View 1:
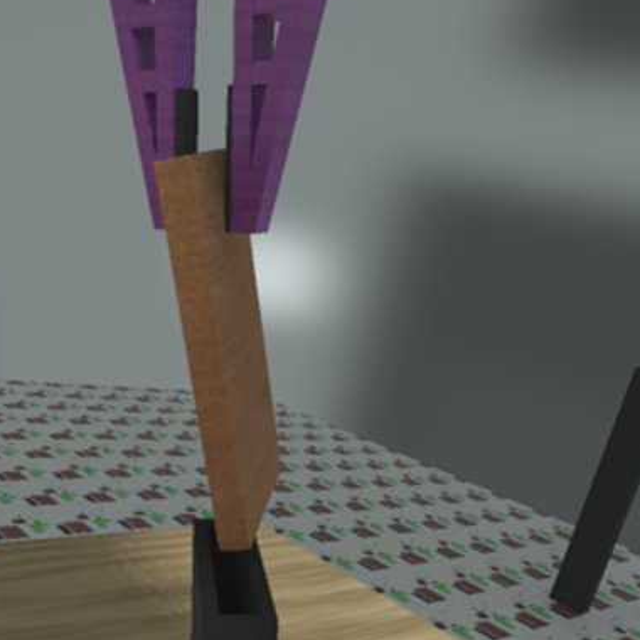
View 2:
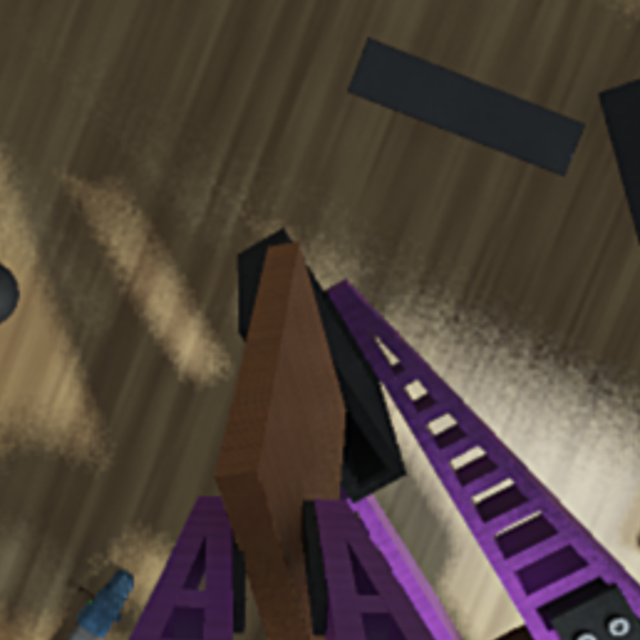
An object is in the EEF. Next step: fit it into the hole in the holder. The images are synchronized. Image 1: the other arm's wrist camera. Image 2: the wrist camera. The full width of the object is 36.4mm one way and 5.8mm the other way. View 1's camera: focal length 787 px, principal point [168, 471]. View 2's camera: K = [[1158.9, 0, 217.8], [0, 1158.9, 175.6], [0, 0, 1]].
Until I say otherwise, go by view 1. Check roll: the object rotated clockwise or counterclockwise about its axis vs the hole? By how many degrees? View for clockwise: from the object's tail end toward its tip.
17 degrees clockwise

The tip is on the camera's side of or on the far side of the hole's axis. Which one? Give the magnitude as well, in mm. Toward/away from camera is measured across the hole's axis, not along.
17.3 mm to the far side

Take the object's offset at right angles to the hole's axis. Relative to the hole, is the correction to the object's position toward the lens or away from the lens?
Toward the lens

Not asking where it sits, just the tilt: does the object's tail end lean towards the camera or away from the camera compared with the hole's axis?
towards

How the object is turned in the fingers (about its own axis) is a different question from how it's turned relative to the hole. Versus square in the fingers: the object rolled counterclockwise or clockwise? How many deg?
17 degrees counterclockwise

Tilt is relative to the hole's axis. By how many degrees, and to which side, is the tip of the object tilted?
10° to the right

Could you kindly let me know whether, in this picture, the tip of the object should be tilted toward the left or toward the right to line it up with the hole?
The tip should be tilted toward the left.
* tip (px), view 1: [253, 506]
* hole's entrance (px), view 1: [229, 562]
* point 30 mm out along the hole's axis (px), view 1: [235, 406]
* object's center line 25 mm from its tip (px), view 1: [236, 390]
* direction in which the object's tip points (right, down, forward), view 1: [0.17, 0.91, 0.37]
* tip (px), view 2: [307, 330]
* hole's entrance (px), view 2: [324, 404]
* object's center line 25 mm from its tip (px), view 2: [297, 405]
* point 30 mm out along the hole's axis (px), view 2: [338, 484]
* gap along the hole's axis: 4.5 mm
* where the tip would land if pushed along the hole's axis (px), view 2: [306, 321]
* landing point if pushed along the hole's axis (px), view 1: [252, 526]

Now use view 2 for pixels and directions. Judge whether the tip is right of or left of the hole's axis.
left

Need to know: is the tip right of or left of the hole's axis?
left
